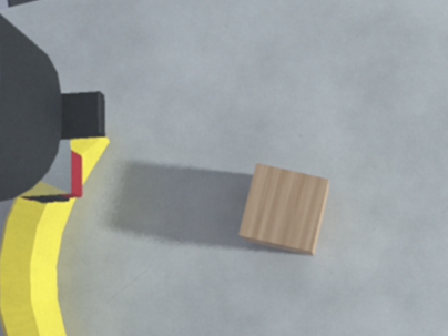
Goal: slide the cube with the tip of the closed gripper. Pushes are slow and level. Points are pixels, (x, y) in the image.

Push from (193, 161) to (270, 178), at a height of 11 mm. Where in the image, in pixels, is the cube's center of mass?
(286, 211)

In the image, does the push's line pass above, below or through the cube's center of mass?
Above it

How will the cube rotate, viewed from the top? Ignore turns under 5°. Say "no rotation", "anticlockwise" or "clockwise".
clockwise
